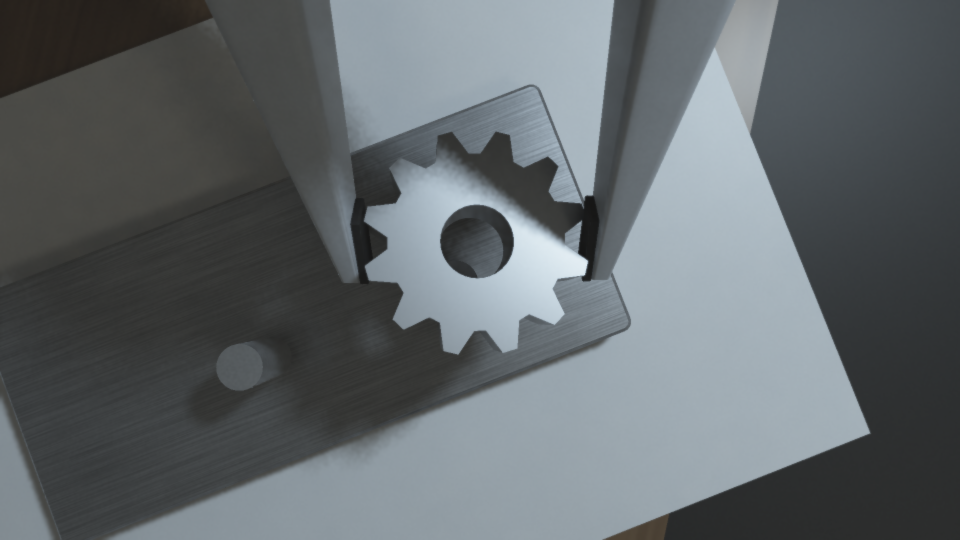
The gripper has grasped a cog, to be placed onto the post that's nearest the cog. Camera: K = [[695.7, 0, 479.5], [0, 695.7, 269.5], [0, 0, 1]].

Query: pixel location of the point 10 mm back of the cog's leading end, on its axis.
[474, 245]
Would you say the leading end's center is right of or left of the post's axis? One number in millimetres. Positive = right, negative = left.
3.7
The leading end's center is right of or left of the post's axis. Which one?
Right
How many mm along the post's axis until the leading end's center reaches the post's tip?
Unclear when looking along the axis: roughly 11 to 28 mm. A side view would settle it.
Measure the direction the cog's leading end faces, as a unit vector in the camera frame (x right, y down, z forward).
[-0.09, 0.08, 0.99]
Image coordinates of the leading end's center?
[470, 250]
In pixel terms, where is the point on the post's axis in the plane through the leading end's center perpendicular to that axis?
[453, 282]
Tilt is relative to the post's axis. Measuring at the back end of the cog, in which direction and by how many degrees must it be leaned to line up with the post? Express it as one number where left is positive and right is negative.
+4.9°
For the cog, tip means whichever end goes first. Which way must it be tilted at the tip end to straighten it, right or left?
right
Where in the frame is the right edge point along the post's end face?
[478, 283]
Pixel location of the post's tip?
[455, 283]
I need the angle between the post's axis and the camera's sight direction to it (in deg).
1.9
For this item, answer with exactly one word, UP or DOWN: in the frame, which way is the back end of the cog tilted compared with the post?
UP
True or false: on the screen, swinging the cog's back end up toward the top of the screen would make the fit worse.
True
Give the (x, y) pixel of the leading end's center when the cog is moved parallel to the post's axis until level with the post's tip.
[470, 254]
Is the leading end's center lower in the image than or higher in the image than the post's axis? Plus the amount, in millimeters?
7.0 mm higher
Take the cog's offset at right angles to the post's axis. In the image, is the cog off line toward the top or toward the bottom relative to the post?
Toward the top
